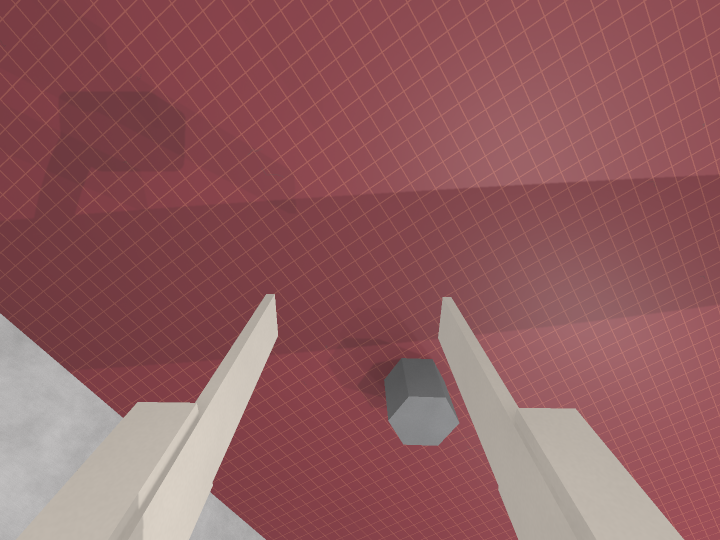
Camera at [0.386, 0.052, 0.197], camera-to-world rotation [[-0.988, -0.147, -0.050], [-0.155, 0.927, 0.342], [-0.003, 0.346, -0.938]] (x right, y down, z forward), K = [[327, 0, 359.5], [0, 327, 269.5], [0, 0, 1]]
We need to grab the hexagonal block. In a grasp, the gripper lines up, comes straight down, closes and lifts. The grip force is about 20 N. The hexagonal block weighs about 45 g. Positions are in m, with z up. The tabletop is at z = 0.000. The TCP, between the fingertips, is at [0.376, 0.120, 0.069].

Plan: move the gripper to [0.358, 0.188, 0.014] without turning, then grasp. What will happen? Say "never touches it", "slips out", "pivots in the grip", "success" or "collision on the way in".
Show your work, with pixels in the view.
Open fingertips: [316, 368] and [423, 369]
Their height above the table: 0.014 m
Way in: a finger hits the hexagonal block at [431, 396].
Answer: collision on the way in

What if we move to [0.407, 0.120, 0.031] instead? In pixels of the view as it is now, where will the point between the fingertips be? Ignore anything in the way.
[303, 274]

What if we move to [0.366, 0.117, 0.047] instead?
[378, 293]

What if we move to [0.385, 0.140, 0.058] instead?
[335, 338]
